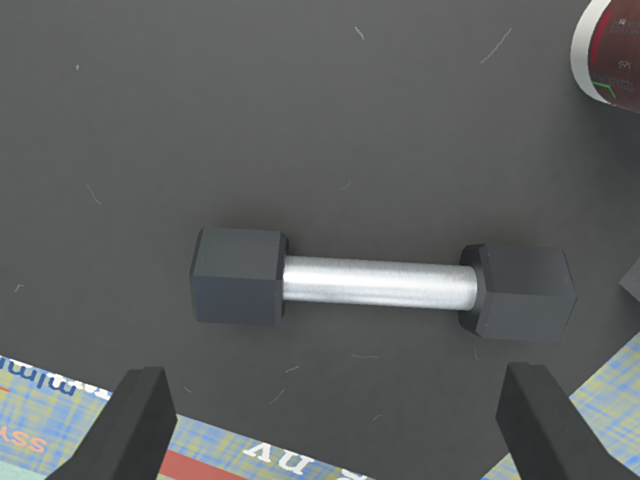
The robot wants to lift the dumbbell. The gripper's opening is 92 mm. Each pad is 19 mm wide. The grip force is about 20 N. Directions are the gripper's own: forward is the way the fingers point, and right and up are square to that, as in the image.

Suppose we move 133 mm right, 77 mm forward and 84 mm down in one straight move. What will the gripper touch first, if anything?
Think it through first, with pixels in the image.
Path of the gripper's tip: [334, 392] to [590, 391]
Height above the table: 134 mm to 57 mm
Nothing is in the way.
Answer: Nothing

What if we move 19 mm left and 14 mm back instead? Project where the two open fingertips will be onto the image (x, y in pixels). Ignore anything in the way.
[81, 437] and [443, 434]

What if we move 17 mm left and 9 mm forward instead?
[126, 371] and [432, 367]
